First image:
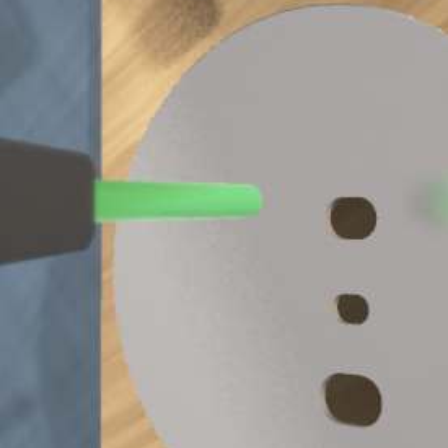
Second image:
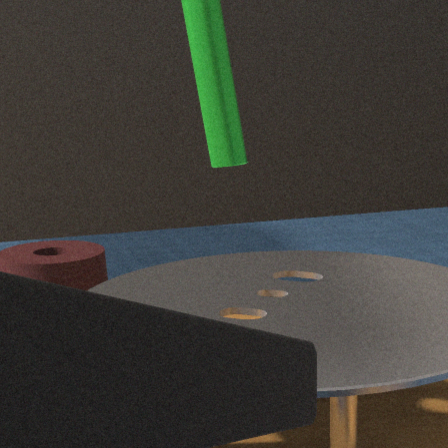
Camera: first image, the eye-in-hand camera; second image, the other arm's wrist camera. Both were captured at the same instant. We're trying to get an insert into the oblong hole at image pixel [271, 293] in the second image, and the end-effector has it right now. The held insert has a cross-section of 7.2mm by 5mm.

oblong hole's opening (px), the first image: (350, 309)
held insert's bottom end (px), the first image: (241, 201)
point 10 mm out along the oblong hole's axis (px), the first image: (319, 314)
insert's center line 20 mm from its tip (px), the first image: (167, 200)
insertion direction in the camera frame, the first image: [0.57, 0.00, 0.82]
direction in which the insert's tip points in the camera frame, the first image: [0.45, 0.00, 0.89]
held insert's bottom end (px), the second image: (229, 165)
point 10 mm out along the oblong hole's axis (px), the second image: (270, 250)
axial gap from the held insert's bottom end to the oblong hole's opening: 31.1 mm
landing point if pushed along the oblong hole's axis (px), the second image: (237, 317)
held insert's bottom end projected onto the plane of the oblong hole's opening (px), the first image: (350, 201)
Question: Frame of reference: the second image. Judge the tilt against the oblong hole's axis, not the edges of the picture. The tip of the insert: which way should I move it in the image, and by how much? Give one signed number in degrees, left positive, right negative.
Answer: 7°
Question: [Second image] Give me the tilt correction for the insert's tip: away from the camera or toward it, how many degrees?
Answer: Away from the camera, 4°
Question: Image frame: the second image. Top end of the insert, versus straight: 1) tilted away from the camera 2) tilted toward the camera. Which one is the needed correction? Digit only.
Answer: 2
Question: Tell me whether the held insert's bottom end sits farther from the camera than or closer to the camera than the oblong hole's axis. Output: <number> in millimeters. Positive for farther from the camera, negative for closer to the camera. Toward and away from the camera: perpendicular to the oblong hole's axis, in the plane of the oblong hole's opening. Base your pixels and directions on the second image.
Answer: -17.1
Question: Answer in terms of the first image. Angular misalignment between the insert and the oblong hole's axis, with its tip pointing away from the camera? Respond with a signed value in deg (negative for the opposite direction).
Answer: 8
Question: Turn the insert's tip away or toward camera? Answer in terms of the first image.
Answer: toward
